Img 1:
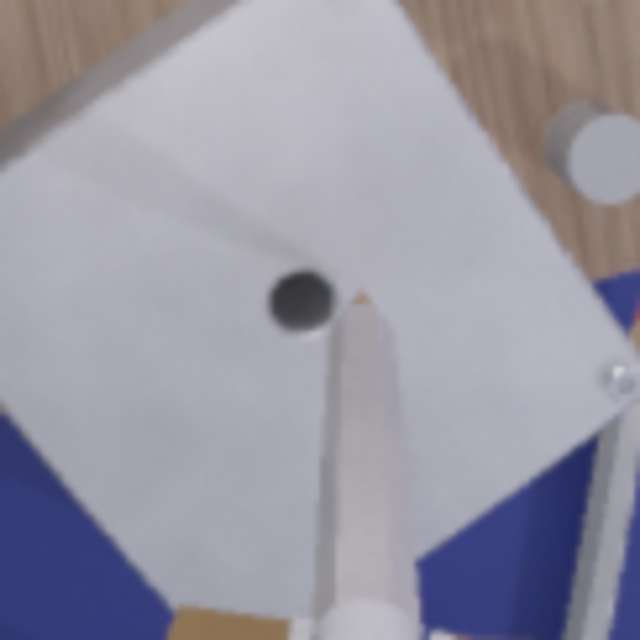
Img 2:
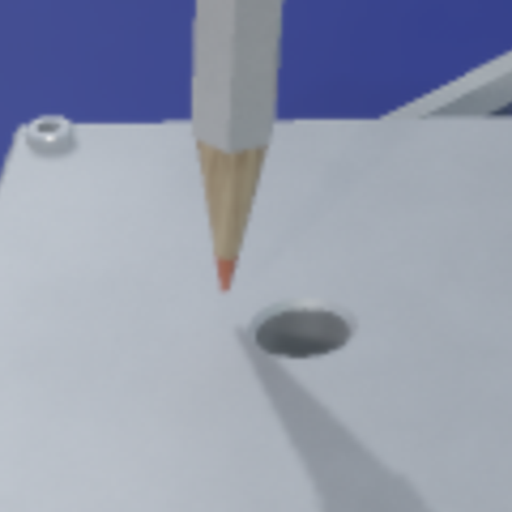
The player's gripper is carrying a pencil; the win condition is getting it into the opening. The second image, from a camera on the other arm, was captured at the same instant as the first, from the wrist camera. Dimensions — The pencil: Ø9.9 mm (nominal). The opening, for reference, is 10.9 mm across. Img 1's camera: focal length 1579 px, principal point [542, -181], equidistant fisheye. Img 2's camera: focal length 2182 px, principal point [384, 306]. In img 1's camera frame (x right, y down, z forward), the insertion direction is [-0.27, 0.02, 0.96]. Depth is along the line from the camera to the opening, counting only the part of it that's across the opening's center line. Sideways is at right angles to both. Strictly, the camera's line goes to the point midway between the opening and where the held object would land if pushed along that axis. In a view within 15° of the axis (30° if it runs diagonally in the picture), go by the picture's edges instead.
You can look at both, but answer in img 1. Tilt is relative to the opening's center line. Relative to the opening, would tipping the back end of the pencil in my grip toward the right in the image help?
Yes
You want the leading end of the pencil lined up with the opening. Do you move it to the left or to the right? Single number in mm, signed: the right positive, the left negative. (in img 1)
-9
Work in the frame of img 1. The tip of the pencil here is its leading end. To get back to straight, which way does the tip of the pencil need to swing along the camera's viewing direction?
Toward the camera
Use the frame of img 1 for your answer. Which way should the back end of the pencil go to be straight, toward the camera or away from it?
Away from the camera, by 5°.
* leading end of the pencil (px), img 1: [361, 294]
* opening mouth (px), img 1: [302, 304]
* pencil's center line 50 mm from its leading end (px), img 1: [362, 386]
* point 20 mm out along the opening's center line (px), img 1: [319, 339]
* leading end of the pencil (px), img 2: [224, 290]
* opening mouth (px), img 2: [302, 327]
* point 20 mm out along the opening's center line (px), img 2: [293, 174]
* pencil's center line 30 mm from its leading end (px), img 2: [236, 71]
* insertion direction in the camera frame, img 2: [0.03, 0.84, 0.54]
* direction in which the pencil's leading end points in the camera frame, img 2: [-0.09, 0.77, 0.63]
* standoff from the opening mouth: 3 mm
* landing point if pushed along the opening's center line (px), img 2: [226, 311]
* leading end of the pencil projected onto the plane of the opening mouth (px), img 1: [359, 289]
